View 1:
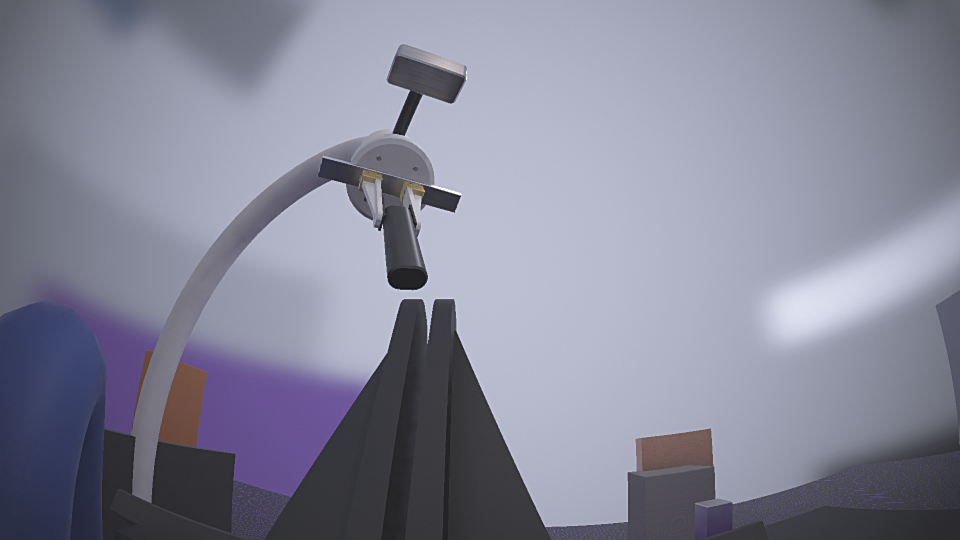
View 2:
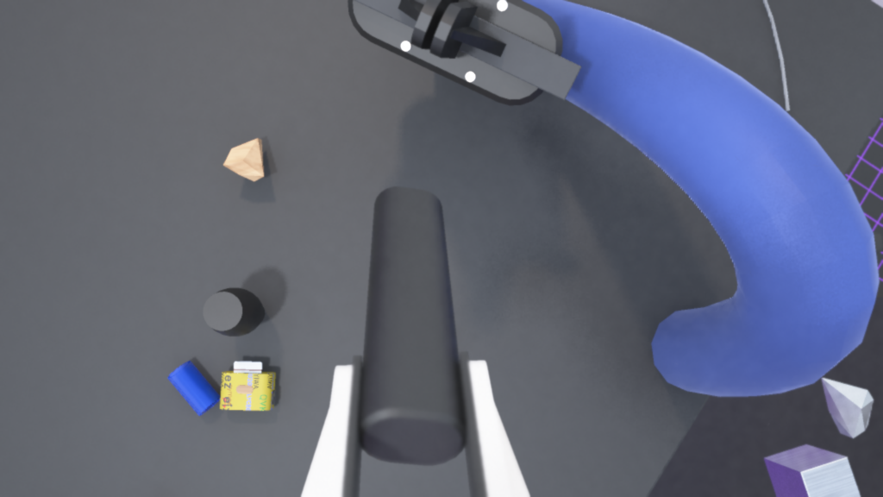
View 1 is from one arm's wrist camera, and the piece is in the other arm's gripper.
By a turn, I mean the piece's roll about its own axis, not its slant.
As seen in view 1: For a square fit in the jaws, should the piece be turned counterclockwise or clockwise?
Clockwise
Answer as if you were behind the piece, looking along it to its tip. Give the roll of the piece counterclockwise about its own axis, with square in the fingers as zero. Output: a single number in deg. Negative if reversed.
-11
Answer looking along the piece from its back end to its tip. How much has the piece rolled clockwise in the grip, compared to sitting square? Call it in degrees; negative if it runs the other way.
11
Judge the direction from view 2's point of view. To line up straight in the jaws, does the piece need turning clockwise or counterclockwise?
Counterclockwise
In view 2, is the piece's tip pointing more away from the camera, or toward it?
Away
